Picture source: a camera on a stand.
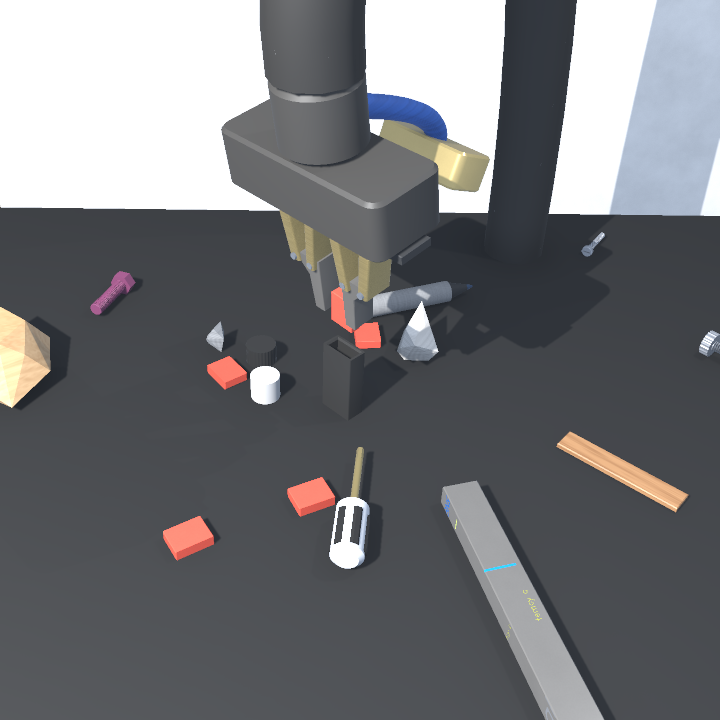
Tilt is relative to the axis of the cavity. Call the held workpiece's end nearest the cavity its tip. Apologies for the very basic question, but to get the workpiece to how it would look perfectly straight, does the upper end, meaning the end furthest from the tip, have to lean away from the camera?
Yes
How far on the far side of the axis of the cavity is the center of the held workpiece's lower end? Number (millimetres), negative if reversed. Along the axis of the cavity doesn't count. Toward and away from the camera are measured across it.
-1.4
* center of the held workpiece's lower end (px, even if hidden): (345, 324)
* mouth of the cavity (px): (343, 347)
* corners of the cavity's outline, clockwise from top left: (328, 343), (337, 338), (359, 351), (350, 357)
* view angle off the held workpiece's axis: 48°
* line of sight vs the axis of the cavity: 53°
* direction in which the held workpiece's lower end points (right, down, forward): [-0.01, 0.72, 0.70]
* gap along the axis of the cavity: 20.2 mm
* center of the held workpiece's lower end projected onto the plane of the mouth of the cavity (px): (344, 349)
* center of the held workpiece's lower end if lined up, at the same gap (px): (344, 323)
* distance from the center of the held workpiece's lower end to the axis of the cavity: 1.4 mm
